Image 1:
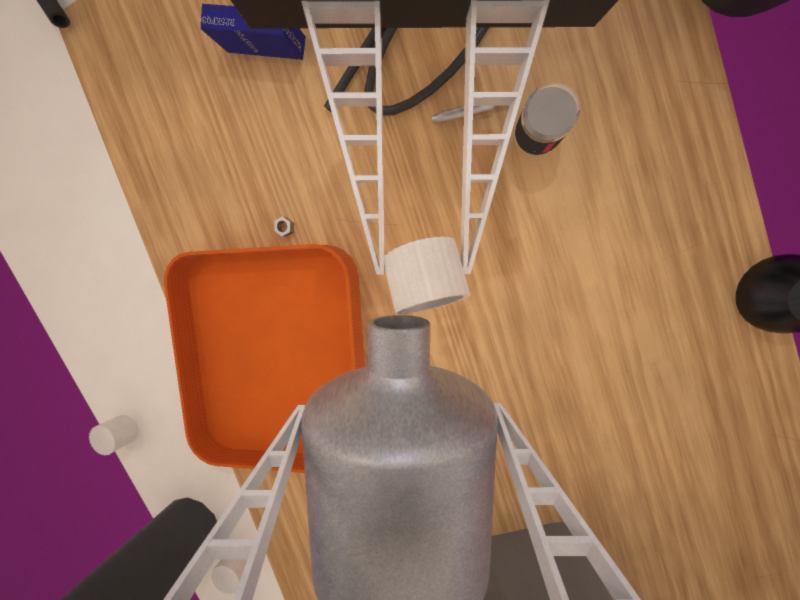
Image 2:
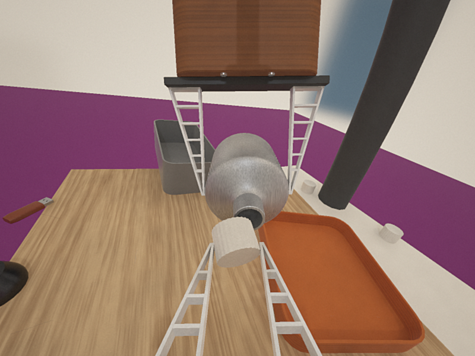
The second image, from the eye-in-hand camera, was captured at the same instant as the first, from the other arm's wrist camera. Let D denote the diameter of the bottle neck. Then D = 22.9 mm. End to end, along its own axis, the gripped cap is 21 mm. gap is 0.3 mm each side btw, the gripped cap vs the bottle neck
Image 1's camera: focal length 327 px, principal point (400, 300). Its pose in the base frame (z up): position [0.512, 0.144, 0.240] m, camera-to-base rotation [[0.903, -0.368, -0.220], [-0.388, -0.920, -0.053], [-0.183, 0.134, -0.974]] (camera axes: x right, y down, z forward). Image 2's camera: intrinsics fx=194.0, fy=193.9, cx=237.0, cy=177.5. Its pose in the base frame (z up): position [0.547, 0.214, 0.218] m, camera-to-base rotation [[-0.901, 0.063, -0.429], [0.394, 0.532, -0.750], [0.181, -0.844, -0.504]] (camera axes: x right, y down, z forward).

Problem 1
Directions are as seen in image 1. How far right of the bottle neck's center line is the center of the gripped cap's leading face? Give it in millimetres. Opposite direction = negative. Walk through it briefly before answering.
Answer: Leading end at (432, 304), bottle neck at (398, 322)
Gap along the axis ≈ 5.8 mm
Pushed straight on, it lands at (432, 319)
Its miss has a component of 33.5 px right
Scale that way ≈ 2.72 px/mm
Offset = 33.5 / 2.72 = 12.3 mm
So: +12.3

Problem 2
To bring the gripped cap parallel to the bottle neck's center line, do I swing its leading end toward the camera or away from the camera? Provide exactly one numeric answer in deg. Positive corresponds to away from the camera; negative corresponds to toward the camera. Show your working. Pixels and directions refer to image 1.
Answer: If it were straight, the gripped cap would be seen about 78° from end-on
It's seen about 96° from end-on
Its rear end leans 96 - 78 = 18° away from the camera, so its leading end points toward the camera
So: +18

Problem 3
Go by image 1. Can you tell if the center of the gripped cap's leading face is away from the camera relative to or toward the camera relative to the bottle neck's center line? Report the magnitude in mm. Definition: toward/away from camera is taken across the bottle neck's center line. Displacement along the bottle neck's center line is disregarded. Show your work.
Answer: Image 1: leading end at (432, 304), bottle neck at (398, 322)
Image 2: leading end at (231, 228), bottle neck at (249, 219)
Let g be the gap along the axis, d the offset away from image 1's camera, and s the offset to the right in image 1
s ≈ 12.3 mm
In image 1 it looks 6.3 mm out along the axis: 0.97 g + 0.25 d - 0.01 s = 6.3
In image 2 it looks 4.8 mm out along the axis: 0.65 g + 0.75 d - 0.12 s = 4.8
Solving: g = 5.7 mm, d = 3.4 mm
So: away, 3.4 mm

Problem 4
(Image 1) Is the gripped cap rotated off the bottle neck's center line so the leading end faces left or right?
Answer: right
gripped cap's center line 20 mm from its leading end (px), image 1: (419, 253)
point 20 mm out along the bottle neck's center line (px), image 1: (398, 266)
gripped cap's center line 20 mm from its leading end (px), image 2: (238, 256)
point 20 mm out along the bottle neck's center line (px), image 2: (251, 240)
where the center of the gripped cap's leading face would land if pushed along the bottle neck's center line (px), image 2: (231, 222)

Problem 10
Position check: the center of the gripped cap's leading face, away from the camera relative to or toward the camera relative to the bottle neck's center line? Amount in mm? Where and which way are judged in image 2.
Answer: away, 2.3 mm

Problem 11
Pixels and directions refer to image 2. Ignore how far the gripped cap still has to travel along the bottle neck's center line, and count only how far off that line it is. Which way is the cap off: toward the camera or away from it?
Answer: Away from the camera, 2.3 mm.
